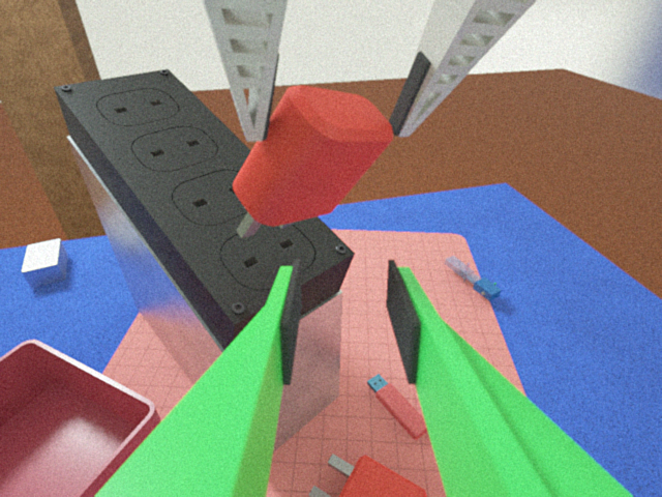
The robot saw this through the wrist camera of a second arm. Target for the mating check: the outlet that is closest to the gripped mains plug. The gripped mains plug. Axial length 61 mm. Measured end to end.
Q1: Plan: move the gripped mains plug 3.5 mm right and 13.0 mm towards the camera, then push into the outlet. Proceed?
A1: No. That move goes the wrong way. Swing the gripped mains plug's tail end 21 deg left and 5 deg towards the camera, pivoting on its leading end. Move the gripped mains plug 3.5 mm right and 13.0 mm away from the camera. Then slide it straight in.

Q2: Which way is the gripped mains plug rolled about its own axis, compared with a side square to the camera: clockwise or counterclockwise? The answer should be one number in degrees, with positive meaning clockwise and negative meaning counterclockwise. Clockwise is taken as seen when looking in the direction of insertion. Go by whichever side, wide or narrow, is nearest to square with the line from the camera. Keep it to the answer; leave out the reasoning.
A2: 29

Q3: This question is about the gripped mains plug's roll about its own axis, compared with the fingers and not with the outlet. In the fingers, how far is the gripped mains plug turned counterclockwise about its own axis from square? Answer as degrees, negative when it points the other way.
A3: 20
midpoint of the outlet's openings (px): (269, 252)
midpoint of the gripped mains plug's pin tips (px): (264, 228)
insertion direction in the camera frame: [-0.21, 0.63, 0.75]
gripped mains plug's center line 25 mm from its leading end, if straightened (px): (270, 183)
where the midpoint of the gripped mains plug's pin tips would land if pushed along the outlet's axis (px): (259, 272)
